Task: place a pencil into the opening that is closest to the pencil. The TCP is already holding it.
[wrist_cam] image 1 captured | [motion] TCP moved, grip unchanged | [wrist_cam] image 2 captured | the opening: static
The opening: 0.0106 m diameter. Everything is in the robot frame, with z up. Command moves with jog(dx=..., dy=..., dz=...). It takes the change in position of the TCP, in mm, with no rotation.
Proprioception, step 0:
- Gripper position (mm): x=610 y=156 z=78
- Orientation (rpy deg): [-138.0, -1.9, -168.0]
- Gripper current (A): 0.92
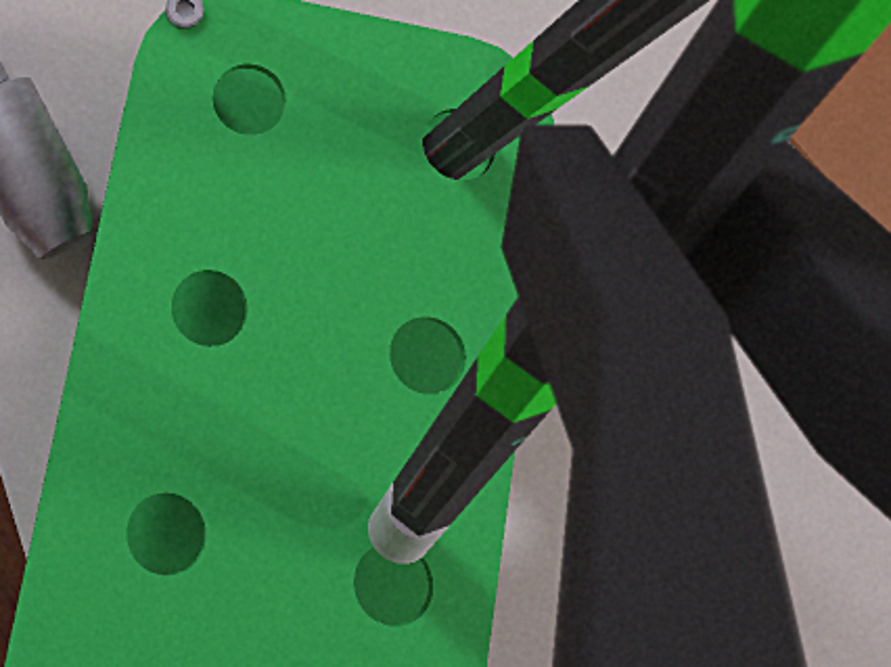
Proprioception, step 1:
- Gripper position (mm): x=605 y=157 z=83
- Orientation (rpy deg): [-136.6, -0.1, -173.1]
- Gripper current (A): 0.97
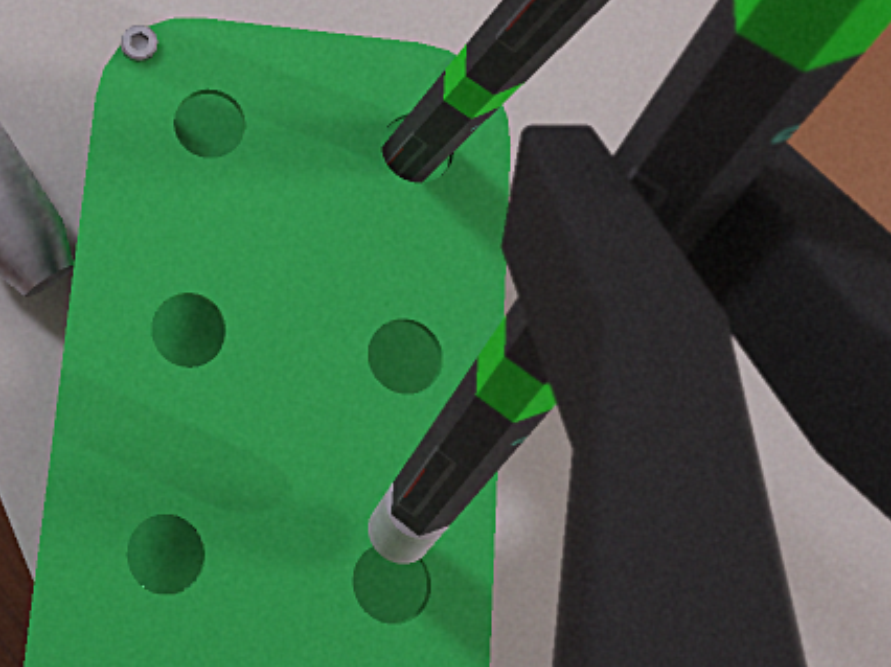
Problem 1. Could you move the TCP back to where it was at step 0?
jog(dx=5, dy=-1, dz=-5)
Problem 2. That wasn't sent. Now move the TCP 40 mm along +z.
jog(dx=0, dy=0, dz=40)
